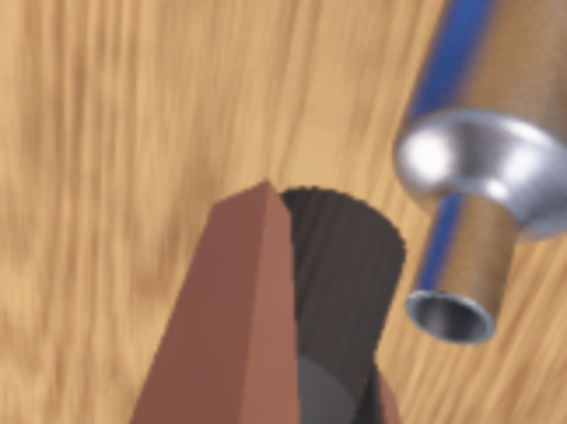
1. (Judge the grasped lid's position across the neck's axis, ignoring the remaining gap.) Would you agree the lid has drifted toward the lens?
Yes
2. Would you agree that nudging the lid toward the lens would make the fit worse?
Yes
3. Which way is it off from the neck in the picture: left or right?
Left
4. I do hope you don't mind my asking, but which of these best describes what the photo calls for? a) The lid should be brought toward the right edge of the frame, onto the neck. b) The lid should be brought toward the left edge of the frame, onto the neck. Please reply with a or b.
a
